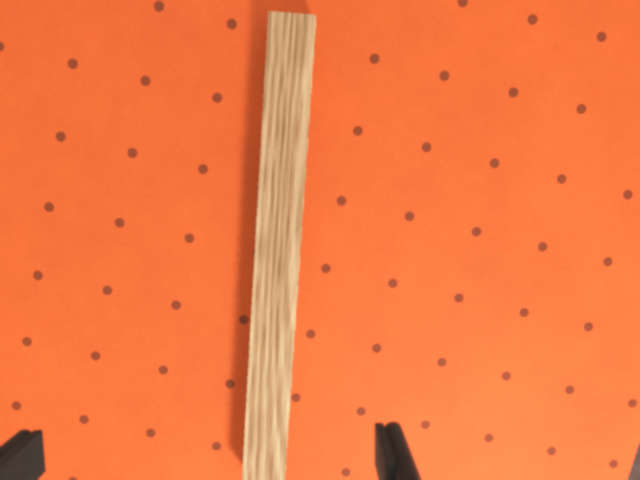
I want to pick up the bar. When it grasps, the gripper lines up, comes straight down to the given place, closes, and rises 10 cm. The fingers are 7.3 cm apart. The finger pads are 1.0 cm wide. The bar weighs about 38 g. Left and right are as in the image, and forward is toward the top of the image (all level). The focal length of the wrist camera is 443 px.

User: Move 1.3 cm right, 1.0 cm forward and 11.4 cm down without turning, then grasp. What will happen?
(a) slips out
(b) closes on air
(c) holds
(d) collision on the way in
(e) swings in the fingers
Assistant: c

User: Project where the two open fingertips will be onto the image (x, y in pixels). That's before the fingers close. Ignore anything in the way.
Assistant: (213, 291) and (367, 289)

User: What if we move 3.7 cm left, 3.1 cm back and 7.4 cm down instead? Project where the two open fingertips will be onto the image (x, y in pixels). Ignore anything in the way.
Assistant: (67, 417) and (253, 413)

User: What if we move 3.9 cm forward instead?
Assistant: (33, 276) and (376, 271)
